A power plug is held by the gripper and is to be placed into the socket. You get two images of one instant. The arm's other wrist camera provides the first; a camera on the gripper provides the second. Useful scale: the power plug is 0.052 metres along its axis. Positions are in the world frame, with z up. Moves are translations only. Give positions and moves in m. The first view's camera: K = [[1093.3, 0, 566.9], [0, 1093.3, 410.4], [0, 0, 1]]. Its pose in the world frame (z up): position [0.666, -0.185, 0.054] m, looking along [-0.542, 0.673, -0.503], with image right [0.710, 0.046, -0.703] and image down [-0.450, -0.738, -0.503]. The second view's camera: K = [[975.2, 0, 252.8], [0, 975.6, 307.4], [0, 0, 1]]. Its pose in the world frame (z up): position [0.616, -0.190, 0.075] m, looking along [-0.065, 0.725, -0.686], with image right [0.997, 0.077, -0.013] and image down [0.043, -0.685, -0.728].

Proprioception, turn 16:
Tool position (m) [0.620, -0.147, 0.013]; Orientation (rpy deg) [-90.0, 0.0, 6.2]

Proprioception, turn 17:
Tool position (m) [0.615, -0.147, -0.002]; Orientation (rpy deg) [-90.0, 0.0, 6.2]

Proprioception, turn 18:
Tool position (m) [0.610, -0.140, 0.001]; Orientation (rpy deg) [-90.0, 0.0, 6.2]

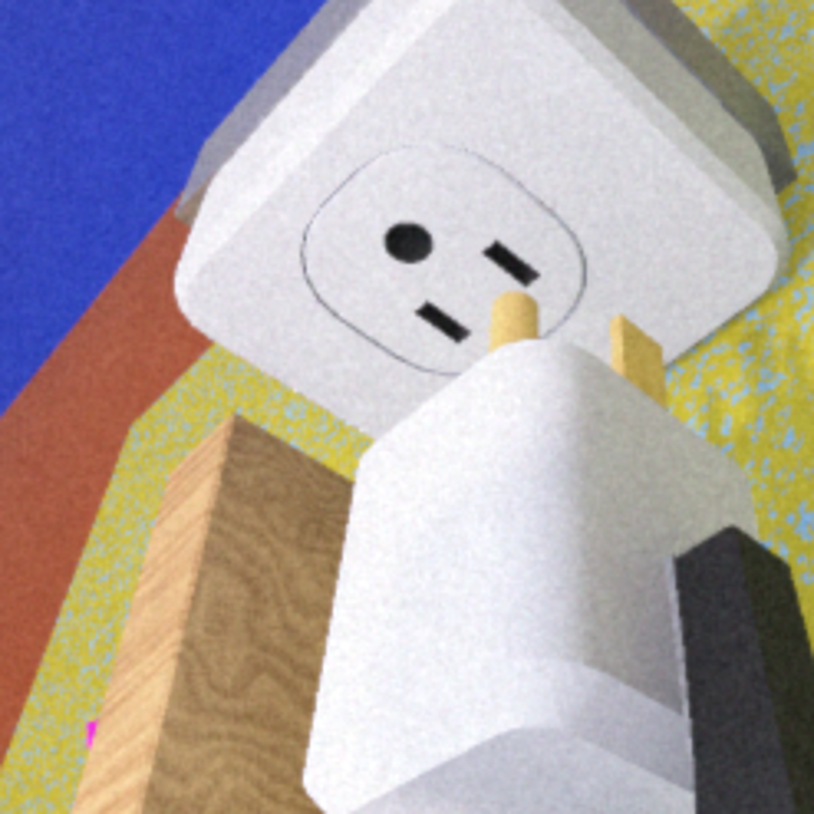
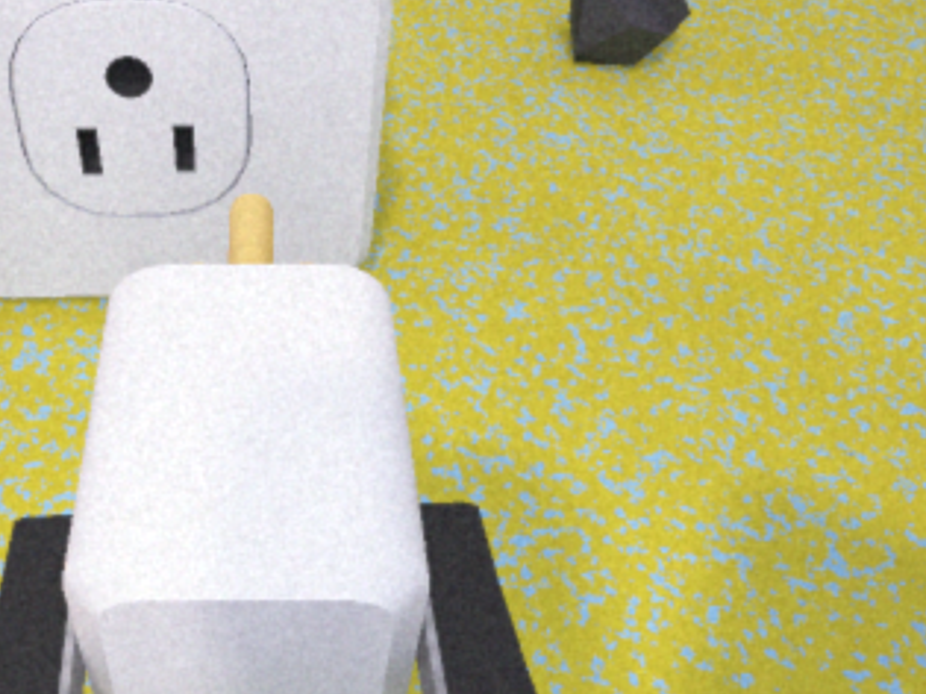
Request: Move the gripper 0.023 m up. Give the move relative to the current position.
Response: [0.000, 0.000, 0.023]
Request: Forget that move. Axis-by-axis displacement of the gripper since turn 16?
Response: [-0.010, 0.007, -0.012]
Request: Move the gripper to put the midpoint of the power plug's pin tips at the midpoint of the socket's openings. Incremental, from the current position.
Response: [-0.017, 0.021, 0.004]
